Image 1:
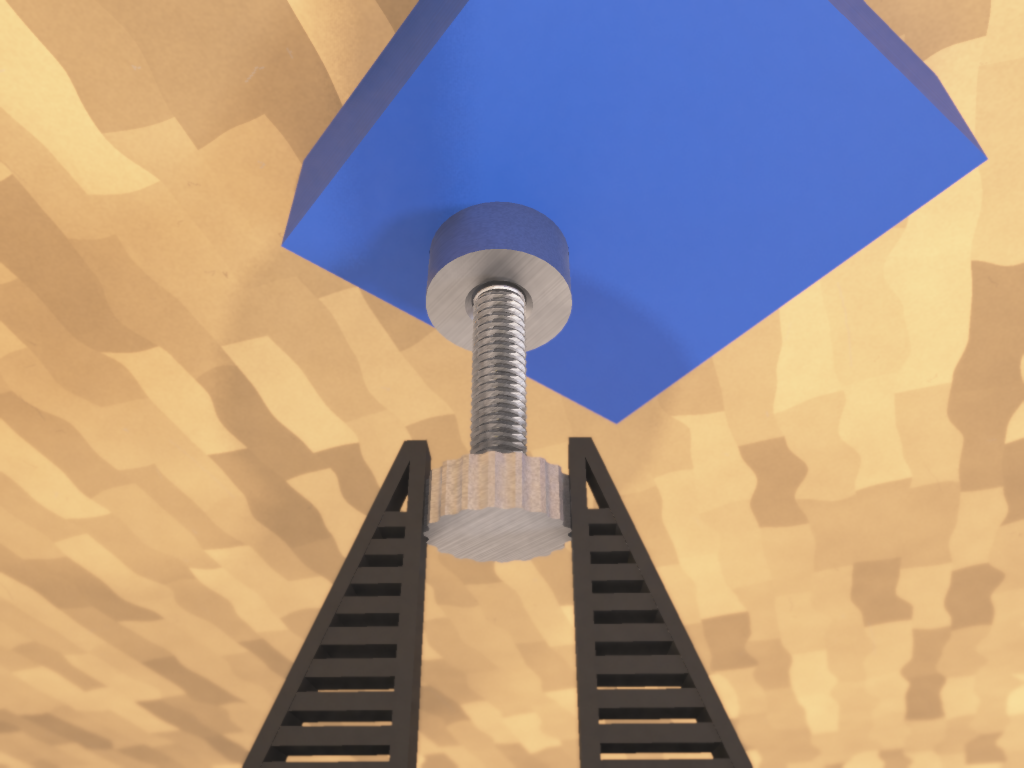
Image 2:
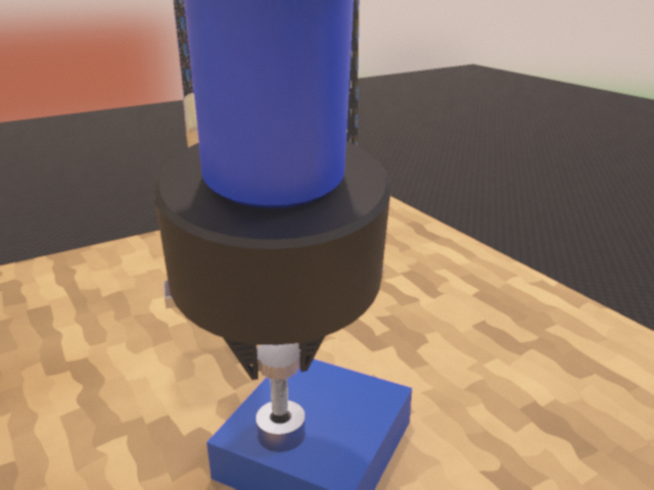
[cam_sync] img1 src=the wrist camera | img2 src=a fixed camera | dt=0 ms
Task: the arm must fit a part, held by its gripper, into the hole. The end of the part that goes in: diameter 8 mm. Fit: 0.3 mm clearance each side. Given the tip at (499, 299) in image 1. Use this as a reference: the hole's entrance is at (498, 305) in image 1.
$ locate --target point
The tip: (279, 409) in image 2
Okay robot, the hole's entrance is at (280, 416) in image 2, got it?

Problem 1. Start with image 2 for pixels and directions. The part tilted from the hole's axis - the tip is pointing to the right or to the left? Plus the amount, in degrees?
left, 1°
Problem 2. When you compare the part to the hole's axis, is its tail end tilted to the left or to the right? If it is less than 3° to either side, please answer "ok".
ok
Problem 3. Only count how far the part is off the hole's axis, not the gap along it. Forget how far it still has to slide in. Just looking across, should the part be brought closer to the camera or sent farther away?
closer
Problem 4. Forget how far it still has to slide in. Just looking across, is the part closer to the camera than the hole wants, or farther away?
farther away
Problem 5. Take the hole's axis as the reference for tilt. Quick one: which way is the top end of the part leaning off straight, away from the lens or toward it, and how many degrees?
Toward the lens, 10°
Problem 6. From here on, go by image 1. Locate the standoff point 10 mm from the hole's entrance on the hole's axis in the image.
(498, 352)
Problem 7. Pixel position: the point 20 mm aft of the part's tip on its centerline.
(498, 415)
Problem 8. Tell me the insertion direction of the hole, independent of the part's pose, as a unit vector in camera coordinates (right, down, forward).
[0.00, -0.75, 0.66]
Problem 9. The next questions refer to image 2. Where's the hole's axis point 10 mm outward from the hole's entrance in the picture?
(279, 399)
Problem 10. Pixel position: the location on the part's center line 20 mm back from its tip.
(279, 380)
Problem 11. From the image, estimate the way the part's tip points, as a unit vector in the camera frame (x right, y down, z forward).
[-0.03, 0.81, 0.58]
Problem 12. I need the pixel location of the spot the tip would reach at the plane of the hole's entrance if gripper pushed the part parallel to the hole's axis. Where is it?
(279, 412)
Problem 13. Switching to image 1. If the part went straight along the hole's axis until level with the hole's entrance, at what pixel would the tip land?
(499, 291)
